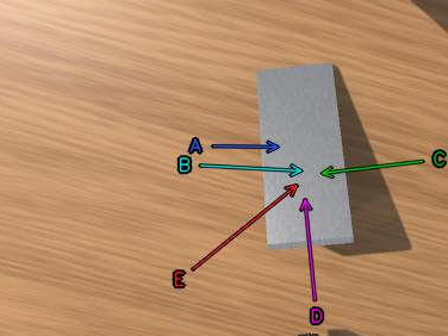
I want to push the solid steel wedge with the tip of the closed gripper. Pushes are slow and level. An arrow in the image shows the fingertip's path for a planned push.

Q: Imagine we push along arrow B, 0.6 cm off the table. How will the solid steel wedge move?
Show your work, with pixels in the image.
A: The push goes from [200, 165] to [301, 170].
In the image, it goes mostly right.
The center of mass is at [304, 171].
The push's line passes through the center of mass.
Pushing right, through the center of mass, slides it with almost no turn.
Answer: It slides along with almost no turn.
